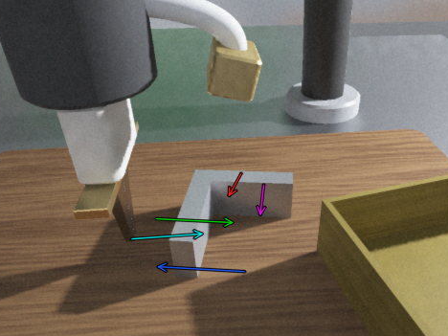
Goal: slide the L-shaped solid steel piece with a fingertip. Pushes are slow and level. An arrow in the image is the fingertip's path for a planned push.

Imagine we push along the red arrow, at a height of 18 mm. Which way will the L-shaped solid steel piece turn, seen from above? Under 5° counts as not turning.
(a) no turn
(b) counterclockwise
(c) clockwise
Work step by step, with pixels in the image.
The push goes from (241, 173) to (229, 195).
In the image, it goes mostly down.
The center of mass is at (221, 207).
The push's line passes through the center of mass.
Pushing down, through the center of mass, slides it with almost no turn.
Answer: a
